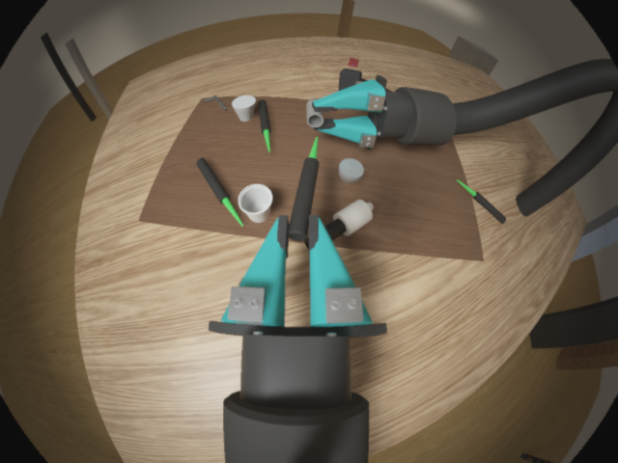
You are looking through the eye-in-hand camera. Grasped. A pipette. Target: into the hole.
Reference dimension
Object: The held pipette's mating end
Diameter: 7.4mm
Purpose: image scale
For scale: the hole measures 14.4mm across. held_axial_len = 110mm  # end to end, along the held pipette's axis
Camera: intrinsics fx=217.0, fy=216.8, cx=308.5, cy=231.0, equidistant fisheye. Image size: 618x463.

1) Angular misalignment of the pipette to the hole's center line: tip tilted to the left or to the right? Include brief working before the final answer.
Tip at (317, 137)
50 mm back along its center line: (309, 171)
If it were straight, that would be at (319, 171)
The difference has a component of 10.2 px to the left
At about 1.25 px/mm, that's 10.2 / 1.25 = 8.2 mm
Its back end leans asin(8.2 / 50) = 9° that way, so its tip points to the right
Answer: right
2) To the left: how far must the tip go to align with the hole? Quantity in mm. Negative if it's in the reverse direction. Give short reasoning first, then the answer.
Tip at (317, 137), hole at (315, 120)
Gap along the axis ≈ 27.1 mm
Pushed straight in, it lands at (315, 123)
Its miss has a component of 0.3 px to the right
Scale that way ≈ 0.96 px/mm
Offset = 0.3 / 0.96 = 0.3 mm
Answer: +0.3
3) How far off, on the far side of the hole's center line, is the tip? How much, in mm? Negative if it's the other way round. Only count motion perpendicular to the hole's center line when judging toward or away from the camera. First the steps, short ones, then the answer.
Tip at (317, 137), hole at (315, 120)
Gap along the axis ≈ 27.1 mm
Pushed straight in, it lands at (315, 123)
Its miss has a component of 2.9 px further from the camera
Scale that way ≈ 0.8 px/mm
Offset = 2.9 / 0.8 = 3.6 mm
Answer: +3.6
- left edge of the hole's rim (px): (308, 121)
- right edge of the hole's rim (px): (322, 120)
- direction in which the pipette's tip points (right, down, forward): [0.14, -0.85, 0.51]
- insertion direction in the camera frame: [-0.02, -0.85, 0.52]
